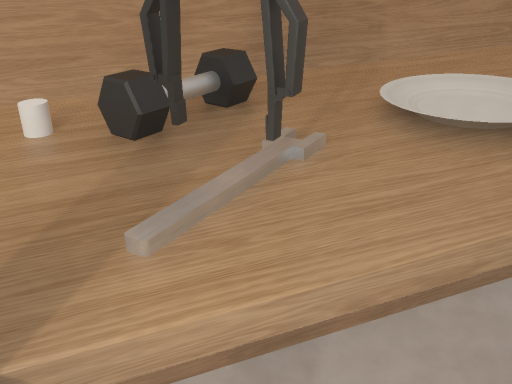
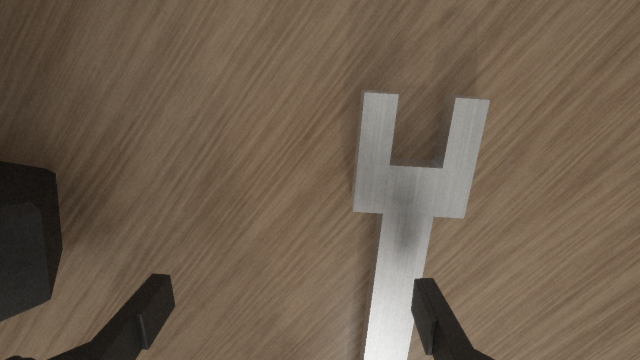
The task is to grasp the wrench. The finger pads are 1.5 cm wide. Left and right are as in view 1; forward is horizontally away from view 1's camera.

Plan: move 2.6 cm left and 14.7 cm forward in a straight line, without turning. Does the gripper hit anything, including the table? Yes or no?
Yes
